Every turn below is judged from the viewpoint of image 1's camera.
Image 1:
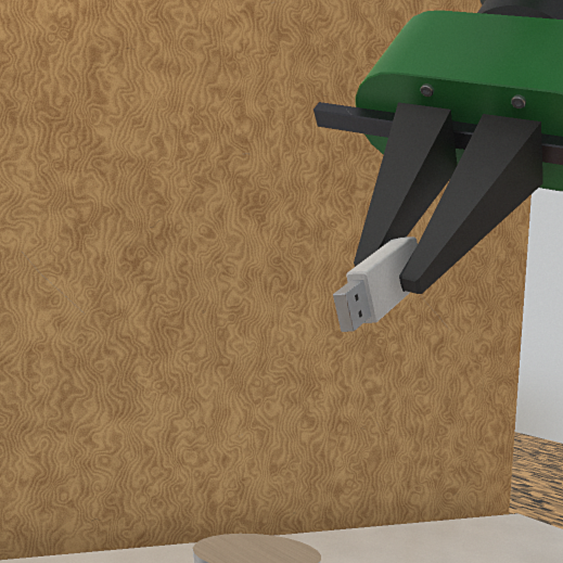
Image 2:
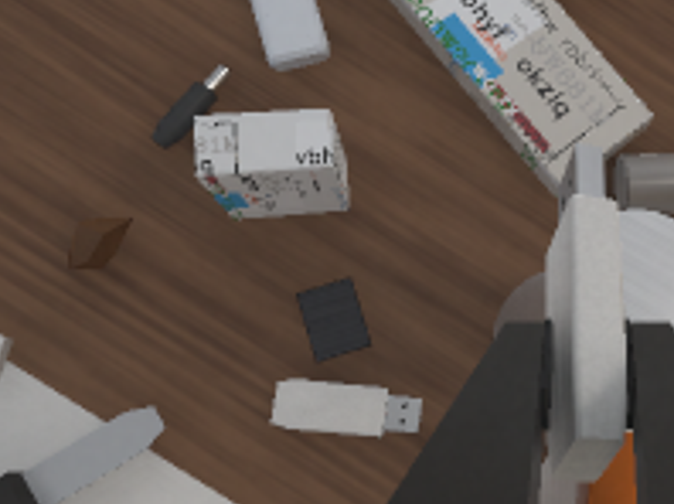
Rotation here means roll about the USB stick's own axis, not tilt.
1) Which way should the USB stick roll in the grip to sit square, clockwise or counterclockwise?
Clockwise
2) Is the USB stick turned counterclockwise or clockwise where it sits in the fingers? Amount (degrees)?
15° counterclockwise
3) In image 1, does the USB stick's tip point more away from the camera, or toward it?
Toward
